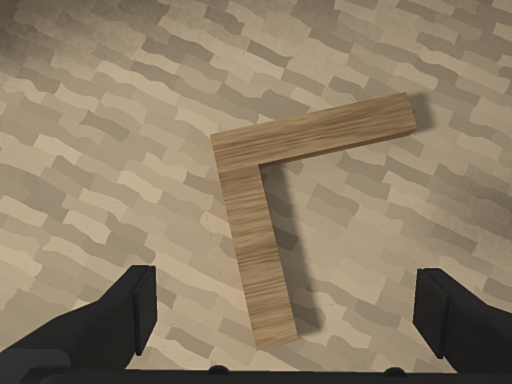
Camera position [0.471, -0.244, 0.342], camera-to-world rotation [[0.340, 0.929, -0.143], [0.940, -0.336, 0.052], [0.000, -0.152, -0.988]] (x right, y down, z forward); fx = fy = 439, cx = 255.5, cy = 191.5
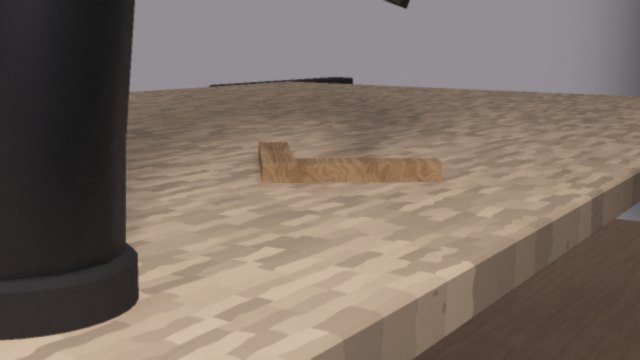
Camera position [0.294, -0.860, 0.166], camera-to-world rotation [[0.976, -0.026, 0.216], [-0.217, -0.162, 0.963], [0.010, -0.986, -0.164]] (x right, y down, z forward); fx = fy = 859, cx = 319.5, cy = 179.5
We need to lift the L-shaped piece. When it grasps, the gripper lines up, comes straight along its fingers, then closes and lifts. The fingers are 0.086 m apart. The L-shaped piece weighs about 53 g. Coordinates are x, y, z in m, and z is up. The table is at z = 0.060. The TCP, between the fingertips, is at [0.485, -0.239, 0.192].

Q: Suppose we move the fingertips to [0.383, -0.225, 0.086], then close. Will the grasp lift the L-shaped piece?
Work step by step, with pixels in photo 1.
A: Open fingertips: [166, 109] and [307, 111]
Their height above the table: 0.026 m
Way in: clear.
Between the pads: nothing. They close 0.009 m short of it.
Answer: No

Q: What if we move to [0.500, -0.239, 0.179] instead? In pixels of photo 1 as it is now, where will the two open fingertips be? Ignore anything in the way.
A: [177, 328] and [417, 331]
